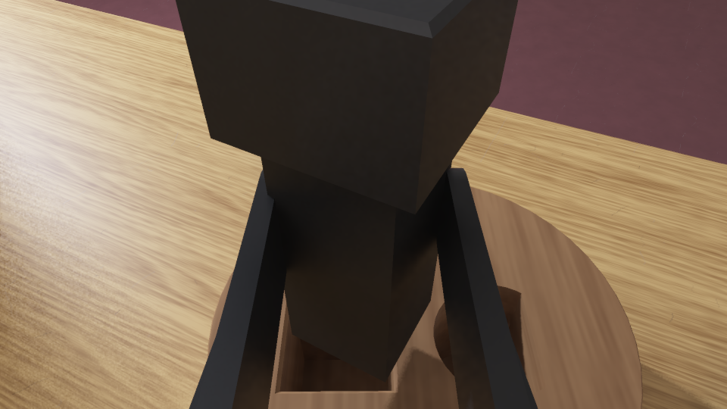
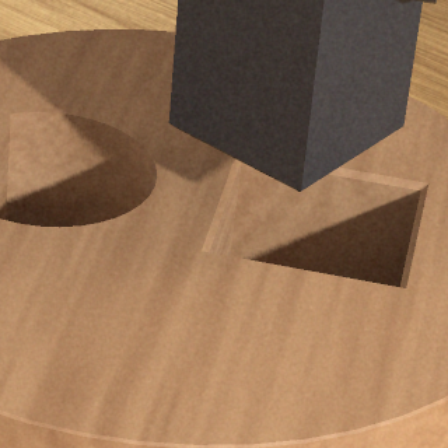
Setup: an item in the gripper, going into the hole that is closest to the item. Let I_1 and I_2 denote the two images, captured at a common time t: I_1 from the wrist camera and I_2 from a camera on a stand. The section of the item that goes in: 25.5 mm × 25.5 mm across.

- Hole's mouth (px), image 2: (318, 216)
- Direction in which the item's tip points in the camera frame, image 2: [-0.06, 0.77, 0.63]
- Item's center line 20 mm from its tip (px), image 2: (299, 15)
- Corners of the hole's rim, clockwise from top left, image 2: (242, 153), (421, 185), (400, 283), (209, 248)
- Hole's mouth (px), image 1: (338, 337)
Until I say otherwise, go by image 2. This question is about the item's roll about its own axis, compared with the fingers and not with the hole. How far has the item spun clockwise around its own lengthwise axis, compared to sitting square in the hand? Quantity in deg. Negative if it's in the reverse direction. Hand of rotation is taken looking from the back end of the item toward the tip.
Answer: 29
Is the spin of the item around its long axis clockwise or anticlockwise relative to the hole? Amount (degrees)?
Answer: Clockwise, 29 degrees
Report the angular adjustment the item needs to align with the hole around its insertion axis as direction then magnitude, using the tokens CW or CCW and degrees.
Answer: CCW 29
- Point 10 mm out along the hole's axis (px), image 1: (336, 318)
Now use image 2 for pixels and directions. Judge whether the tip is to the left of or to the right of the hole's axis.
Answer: Left
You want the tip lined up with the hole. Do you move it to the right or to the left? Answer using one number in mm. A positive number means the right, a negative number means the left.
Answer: 6.7
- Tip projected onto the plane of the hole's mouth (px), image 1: (364, 344)
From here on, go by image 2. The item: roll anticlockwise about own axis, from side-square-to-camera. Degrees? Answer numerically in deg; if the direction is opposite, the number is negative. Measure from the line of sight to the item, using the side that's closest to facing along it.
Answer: -35
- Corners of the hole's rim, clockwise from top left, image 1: (290, 293), (389, 292), (394, 389), (279, 389)
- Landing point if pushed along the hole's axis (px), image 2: (276, 201)
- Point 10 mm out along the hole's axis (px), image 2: (326, 160)
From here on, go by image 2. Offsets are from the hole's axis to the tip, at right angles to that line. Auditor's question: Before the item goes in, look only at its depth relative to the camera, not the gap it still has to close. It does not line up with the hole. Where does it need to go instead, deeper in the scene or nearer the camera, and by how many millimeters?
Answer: Nearer the camera, 2.7 mm
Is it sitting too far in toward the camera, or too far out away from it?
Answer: Too far out away from it
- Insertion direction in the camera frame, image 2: [-0.08, 0.79, 0.60]
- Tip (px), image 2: (286, 131)
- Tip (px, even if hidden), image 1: (363, 319)
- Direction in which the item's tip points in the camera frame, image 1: [0.00, 0.73, 0.68]
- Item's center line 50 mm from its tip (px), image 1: (363, 164)
